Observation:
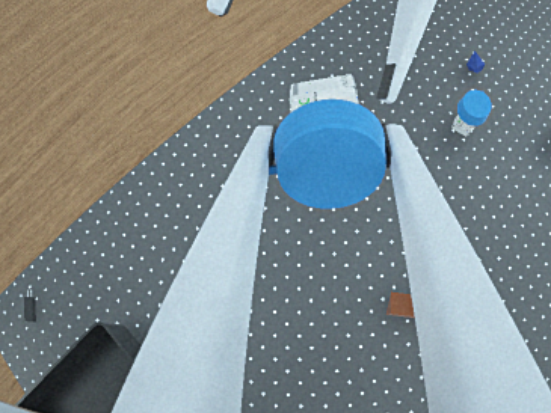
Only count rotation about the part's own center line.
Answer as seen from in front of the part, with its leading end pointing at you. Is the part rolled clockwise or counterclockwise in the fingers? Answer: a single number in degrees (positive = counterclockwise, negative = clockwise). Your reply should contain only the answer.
-9
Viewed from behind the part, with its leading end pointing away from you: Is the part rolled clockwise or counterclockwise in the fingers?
counterclockwise
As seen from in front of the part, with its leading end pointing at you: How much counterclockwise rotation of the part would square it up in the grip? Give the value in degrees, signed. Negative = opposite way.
9
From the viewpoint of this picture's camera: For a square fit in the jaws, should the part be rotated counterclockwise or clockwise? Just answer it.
clockwise
